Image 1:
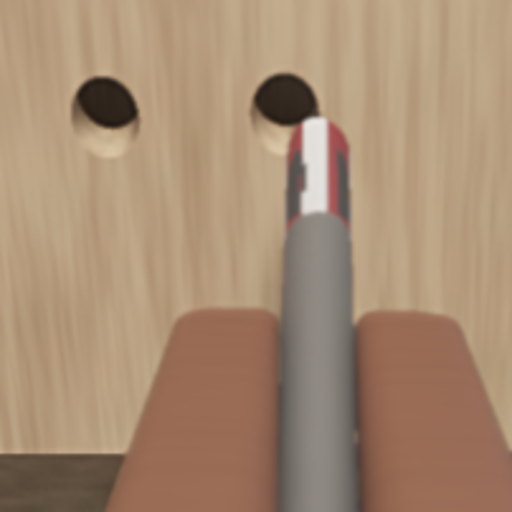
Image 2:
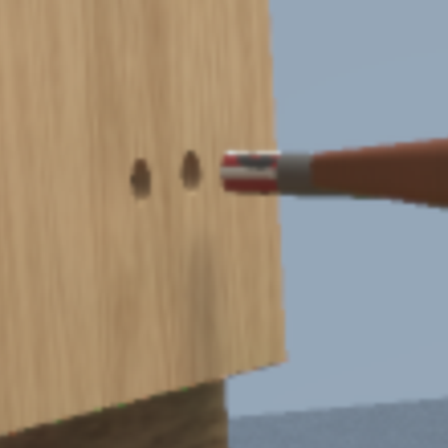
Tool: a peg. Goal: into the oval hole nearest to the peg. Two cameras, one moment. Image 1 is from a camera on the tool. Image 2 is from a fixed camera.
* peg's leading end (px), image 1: [317, 157]
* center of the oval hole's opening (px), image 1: [285, 113]
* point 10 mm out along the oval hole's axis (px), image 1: [283, 190]
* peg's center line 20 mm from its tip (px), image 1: [317, 333]
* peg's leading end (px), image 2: [228, 172]
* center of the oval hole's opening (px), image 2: [191, 173]
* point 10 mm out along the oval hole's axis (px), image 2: [240, 174]
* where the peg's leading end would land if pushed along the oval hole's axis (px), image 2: [200, 172]
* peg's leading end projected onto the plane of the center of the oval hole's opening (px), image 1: [317, 113]

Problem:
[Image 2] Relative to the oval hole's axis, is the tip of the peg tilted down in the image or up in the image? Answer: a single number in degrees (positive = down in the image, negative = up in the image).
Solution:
0

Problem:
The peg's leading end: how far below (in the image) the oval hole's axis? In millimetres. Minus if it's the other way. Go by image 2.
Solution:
0

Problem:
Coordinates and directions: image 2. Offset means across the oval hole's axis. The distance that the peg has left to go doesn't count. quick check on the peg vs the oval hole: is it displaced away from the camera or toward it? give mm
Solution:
away from the camera, 2 mm

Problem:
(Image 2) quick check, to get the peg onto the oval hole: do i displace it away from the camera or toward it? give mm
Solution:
toward the camera, 2 mm
